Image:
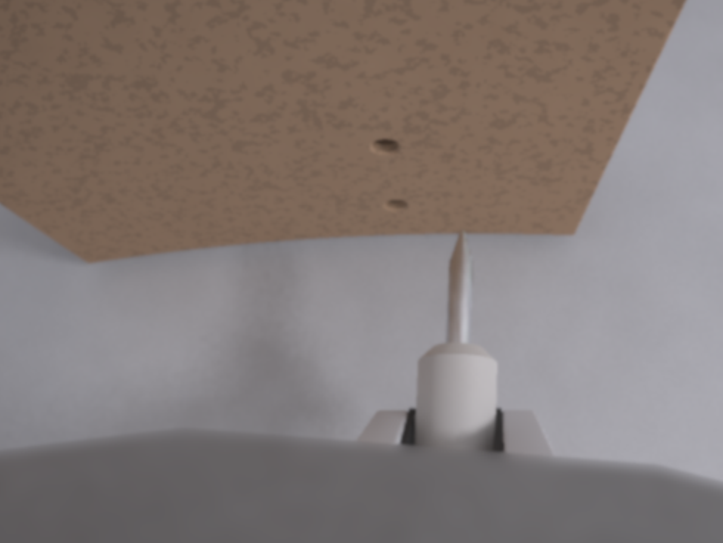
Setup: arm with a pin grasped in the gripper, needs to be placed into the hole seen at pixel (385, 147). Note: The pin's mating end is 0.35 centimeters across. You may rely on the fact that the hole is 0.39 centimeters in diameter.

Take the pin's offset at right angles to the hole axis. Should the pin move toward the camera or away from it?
toward
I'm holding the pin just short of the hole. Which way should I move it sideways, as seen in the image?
Left.
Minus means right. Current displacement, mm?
-11.7 mm
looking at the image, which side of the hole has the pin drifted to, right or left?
right
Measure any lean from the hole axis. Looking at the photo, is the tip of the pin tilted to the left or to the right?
To the right.
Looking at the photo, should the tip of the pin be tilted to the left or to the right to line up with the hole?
To the left.
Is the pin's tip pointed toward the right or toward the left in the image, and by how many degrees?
Toward the right, 3°
